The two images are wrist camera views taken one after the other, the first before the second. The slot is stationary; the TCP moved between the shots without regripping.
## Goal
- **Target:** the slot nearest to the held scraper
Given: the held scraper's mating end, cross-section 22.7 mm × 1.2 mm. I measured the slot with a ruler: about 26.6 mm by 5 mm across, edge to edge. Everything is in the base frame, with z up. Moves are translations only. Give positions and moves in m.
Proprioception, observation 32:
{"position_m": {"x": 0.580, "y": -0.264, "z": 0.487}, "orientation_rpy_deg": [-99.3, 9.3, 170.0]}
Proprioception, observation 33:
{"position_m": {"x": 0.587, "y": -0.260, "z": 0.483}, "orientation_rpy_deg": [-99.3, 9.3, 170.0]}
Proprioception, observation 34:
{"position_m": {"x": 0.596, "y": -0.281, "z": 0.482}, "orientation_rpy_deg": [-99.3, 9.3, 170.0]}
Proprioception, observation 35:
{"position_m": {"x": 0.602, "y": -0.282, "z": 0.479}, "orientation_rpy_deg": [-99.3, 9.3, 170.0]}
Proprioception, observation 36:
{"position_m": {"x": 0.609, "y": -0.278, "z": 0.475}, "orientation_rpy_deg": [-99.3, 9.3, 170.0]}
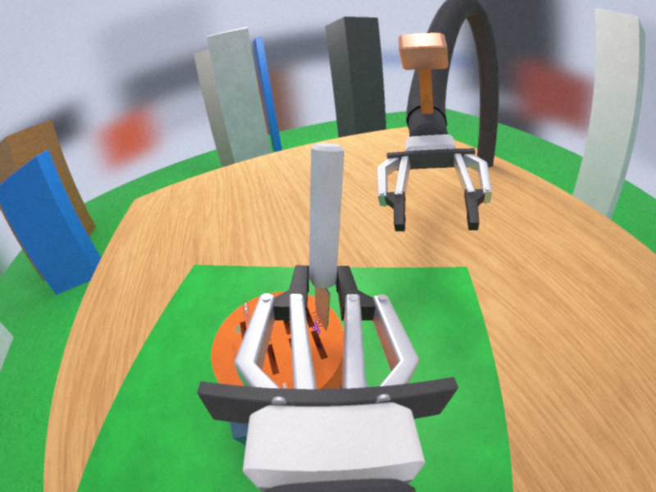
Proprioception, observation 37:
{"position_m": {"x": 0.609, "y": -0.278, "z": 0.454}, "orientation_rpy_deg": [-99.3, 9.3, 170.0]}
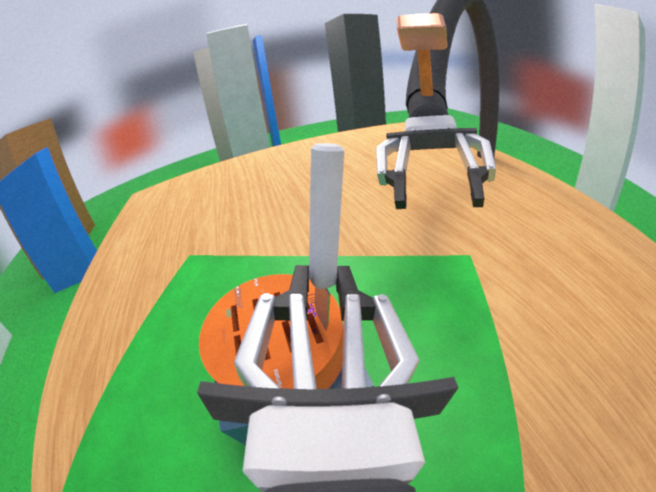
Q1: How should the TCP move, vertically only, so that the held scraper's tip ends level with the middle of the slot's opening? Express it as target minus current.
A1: {"x": 0.000, "y": 0.000, "z": -0.002}
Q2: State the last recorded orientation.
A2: [-99.3, 9.3, 170.0]
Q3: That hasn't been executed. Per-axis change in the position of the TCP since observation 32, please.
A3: {"x": 0.029, "y": -0.014, "z": -0.033}
